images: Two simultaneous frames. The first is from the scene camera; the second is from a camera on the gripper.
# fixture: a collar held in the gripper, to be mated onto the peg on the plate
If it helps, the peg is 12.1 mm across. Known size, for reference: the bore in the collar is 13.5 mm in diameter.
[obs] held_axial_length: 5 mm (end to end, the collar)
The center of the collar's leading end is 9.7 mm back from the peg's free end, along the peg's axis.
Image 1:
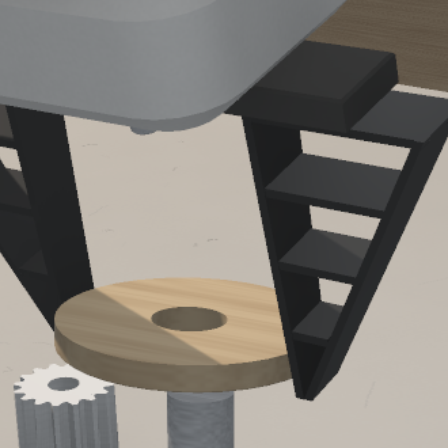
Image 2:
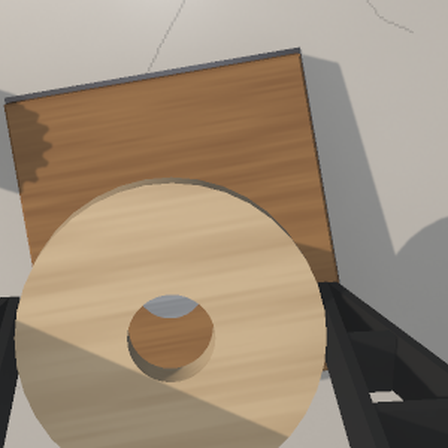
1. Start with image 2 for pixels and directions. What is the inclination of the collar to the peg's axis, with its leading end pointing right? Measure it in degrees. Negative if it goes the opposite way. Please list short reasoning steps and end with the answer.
Leading end at (170, 326)
10 mm back along its center line: (171, 352)
If it were straight, that would be at (170, 352)
The difference has a component of 1.8 px right
At about 6.84 px/mm, that's 1.8 / 6.84 = 0.3 mm
Its rear end leans asin(0.3 / 10) = 2° that way, so its leading end points left
=> -2

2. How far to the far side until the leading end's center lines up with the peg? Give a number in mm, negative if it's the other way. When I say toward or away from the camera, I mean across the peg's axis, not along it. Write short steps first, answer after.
Image 2: leading end at (170, 326), peg at (170, 283)
Image 1: leading end at (188, 345), peg at (200, 391)
Let g be the gap along the axis, d the offset away from image 2's camera, and s the offset to the right in image 2
s ≈ 0.4 mm
In image 2 it looks 6.5 mm out along the axis: 0.31 g + 0.95 d = 6.5
In image 1 it looks 8.0 mm out along the axis: 0.94 g - 0.27 d - 0.21 s = 8.0
Solving: g = 9.7 mm, d = 3.7 mm
=> -3.7
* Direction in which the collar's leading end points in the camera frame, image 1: [0.01, 0.97, 0.23]
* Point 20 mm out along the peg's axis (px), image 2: (168, 328)
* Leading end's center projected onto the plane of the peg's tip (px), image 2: (171, 304)
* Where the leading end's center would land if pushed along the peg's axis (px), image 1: (189, 397)

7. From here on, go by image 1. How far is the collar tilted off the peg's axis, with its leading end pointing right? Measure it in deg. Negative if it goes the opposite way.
-1
